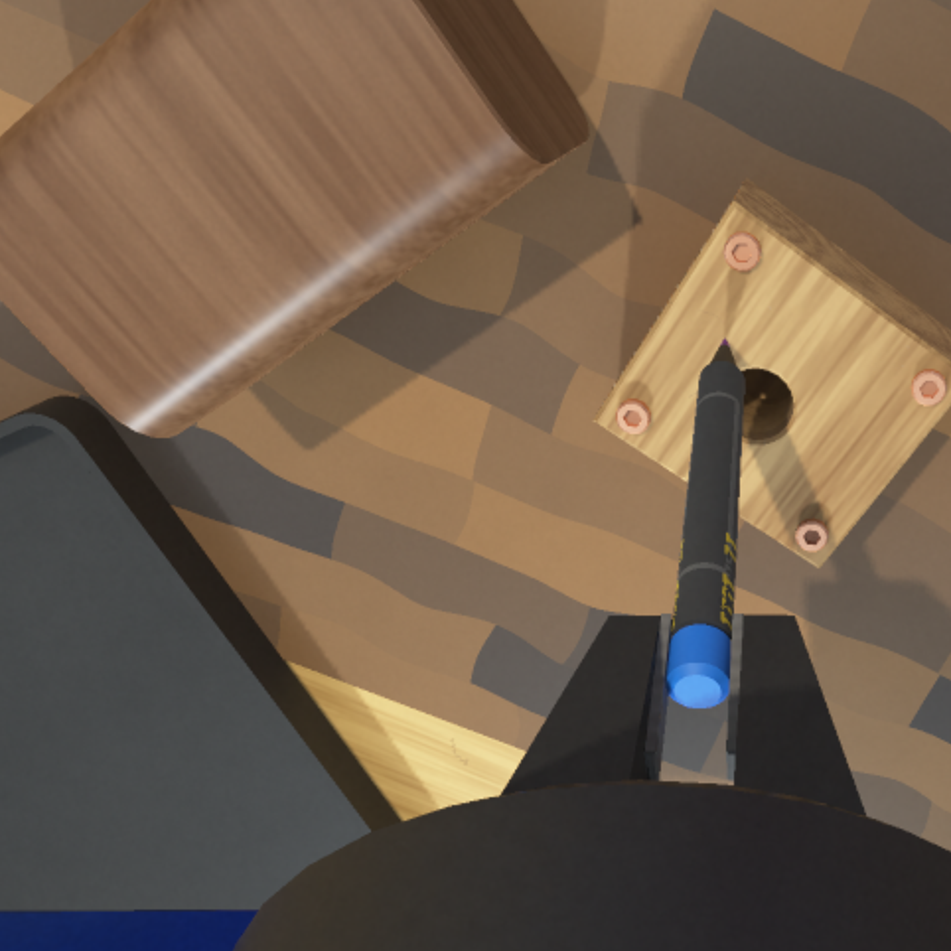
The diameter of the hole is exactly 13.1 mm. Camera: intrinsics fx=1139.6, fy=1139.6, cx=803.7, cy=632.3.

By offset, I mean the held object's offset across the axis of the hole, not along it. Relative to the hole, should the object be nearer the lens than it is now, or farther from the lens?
Farther
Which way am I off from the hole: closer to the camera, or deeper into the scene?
Closer to the camera.
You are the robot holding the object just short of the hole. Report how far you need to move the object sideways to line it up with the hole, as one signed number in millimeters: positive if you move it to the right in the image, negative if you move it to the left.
+8.3 mm
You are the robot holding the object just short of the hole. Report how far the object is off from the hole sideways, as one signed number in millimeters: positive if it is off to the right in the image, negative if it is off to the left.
-8.3 mm
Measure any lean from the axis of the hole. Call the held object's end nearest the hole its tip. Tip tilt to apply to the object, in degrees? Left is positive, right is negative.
-7°
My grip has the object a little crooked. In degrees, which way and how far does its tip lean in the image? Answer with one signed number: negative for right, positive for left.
7°
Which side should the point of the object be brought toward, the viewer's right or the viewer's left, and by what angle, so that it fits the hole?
The viewer's right, 7°
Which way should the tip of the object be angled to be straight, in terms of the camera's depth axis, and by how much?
Away from the camera, 10°
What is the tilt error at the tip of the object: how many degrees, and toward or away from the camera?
10° toward the camera
